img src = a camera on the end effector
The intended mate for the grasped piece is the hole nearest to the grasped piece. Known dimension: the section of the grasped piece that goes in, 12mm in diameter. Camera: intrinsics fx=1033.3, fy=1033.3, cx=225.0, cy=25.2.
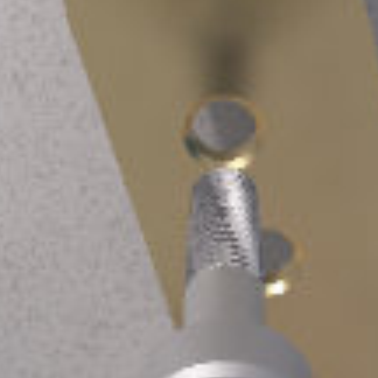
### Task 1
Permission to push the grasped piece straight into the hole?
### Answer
Yes. It's lined up and straight, so guide it straight in.
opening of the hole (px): [224, 133]
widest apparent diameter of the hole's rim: 68 px
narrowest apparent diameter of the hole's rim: 61 px
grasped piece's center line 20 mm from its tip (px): [224, 257]
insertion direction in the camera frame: [0.00, -0.32, 0.95]
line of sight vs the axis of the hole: 25°
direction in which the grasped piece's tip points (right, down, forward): [0.00, -0.32, 0.95]
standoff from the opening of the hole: 26 mm
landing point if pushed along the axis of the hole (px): [224, 133]
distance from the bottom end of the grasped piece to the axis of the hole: 0 mm
